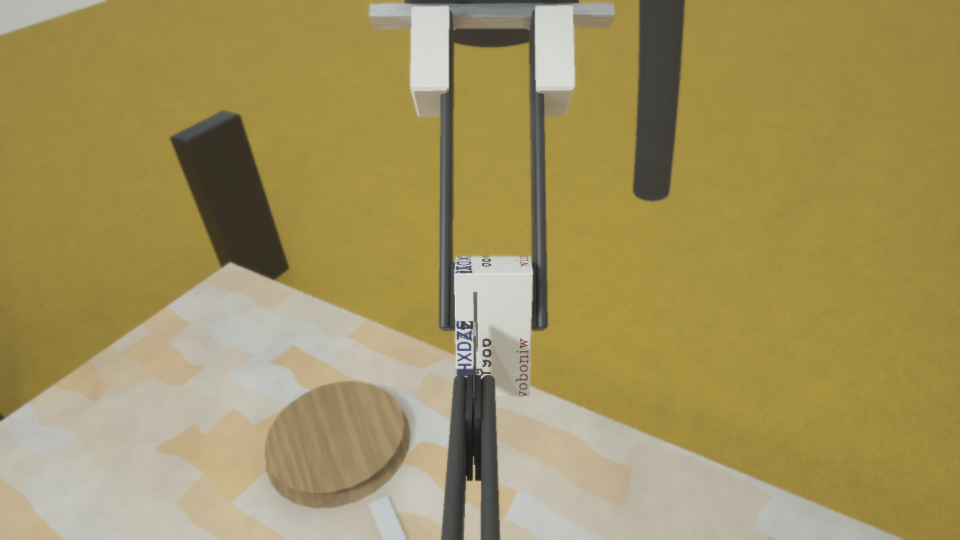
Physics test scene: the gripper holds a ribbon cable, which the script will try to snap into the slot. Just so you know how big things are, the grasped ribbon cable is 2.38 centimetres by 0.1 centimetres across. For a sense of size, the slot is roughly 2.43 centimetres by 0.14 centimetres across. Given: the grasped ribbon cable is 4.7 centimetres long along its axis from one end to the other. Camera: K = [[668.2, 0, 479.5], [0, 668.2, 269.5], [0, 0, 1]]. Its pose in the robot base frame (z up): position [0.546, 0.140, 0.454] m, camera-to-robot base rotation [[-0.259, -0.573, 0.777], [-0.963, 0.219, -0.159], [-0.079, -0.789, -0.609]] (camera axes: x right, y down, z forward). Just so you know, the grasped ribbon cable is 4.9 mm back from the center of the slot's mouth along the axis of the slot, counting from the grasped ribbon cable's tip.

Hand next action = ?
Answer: Move the ribbon cable 9.2 mm to the near side. Then push it straight in.
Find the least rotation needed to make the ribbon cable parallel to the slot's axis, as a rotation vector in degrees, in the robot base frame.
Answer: [0, -1, 0]
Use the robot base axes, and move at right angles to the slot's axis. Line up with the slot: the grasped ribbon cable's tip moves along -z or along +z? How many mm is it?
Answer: +z, 8.9 mm
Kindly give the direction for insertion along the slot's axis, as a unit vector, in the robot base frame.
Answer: [0.94, -0.24, -0.25]
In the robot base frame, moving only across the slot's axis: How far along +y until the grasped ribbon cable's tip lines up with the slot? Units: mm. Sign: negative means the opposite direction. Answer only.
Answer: -1.5
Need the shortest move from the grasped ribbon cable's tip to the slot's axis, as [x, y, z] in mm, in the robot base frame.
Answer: [2.0, -1.5, 8.9]
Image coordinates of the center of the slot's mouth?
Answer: (475, 322)
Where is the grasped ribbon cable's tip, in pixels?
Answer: (475, 352)
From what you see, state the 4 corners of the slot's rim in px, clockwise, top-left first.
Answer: (473, 292), (477, 292), (477, 352), (474, 352)
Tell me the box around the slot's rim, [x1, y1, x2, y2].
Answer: [473, 292, 477, 352]
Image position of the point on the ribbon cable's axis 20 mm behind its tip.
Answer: (474, 382)
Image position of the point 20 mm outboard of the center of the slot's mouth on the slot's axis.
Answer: (475, 350)
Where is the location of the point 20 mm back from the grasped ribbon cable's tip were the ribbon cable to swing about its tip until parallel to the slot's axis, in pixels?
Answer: (474, 382)
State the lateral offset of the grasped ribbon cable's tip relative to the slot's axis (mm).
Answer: 9.2 mm
